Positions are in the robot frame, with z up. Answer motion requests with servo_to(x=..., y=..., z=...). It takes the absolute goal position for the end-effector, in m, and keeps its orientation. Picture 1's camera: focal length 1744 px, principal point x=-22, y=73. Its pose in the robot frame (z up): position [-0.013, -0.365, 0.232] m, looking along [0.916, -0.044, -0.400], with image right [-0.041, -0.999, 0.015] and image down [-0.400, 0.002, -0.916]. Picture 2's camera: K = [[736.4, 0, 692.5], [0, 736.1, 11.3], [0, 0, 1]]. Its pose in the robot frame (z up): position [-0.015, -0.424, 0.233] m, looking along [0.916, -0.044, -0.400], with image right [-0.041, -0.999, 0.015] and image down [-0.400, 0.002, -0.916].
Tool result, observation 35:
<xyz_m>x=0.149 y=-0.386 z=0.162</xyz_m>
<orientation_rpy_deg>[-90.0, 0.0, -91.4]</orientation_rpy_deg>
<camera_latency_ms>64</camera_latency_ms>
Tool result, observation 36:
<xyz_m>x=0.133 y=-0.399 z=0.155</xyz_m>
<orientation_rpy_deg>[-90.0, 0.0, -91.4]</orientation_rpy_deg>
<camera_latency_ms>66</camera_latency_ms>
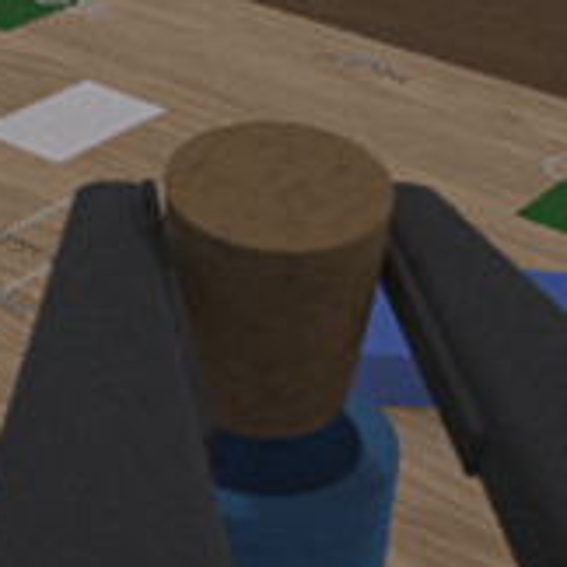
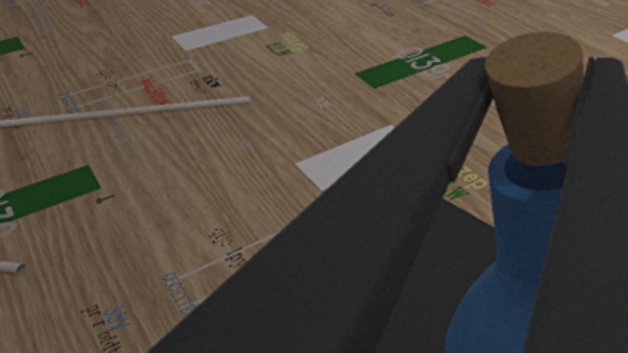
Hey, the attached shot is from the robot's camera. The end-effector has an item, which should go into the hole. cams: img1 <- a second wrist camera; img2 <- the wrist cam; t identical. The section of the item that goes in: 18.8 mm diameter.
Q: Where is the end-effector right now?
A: x=0.133 y=-0.399 z=0.155

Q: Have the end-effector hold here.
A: servo_to(x=0.133, y=-0.399, z=0.155)
